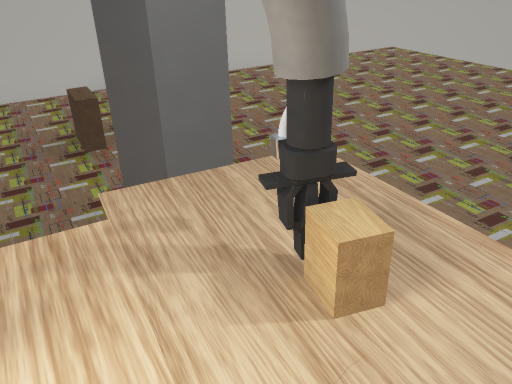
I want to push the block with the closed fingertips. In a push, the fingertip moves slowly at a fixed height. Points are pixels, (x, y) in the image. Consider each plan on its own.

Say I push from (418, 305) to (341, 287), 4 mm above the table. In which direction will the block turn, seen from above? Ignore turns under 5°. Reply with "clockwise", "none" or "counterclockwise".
clockwise

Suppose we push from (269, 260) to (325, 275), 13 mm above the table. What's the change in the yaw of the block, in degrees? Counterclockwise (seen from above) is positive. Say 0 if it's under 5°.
-11
